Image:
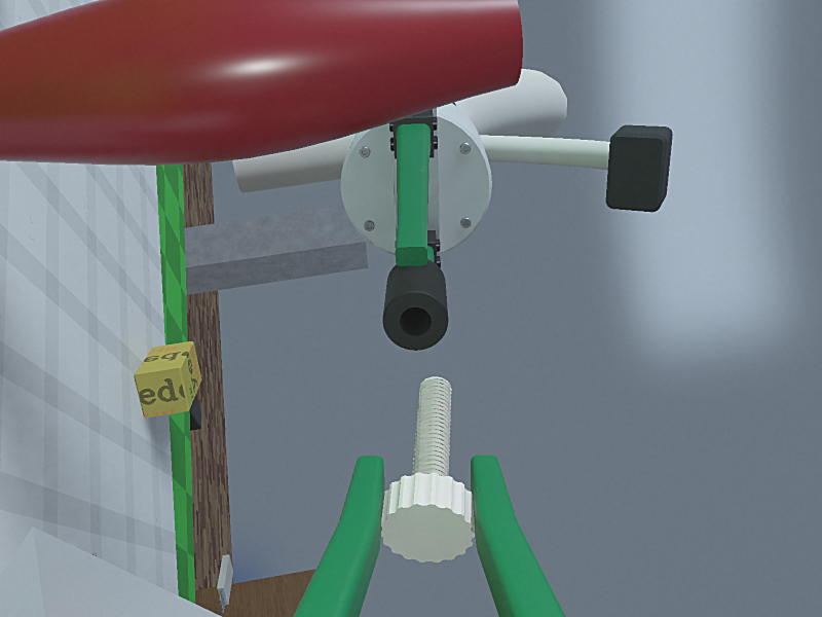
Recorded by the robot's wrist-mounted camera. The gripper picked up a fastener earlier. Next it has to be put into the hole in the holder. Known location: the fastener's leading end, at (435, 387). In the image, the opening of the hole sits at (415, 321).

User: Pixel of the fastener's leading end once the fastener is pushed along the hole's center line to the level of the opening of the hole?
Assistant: (434, 340)

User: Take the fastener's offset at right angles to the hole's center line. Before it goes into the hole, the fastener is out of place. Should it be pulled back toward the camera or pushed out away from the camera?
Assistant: Pulled back

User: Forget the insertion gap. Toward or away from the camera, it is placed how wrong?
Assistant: Too far away from the camera

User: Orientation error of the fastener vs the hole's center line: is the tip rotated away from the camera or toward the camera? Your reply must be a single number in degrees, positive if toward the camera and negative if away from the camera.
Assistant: 13

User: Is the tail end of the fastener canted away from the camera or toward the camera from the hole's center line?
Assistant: away

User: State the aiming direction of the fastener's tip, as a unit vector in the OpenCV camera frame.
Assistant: [0.07, -0.60, 0.80]

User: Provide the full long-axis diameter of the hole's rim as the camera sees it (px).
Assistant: 32

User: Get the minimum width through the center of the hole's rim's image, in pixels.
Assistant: 29

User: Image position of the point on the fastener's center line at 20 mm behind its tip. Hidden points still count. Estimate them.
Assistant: (431, 448)

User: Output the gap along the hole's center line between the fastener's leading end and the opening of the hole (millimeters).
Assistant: 26.5

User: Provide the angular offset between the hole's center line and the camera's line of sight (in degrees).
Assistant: 25

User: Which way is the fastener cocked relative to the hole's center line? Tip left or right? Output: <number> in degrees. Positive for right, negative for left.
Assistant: 3

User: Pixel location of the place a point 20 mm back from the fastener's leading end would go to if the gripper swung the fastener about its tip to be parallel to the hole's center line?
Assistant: (437, 432)

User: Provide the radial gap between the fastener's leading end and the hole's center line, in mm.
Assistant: 7.7
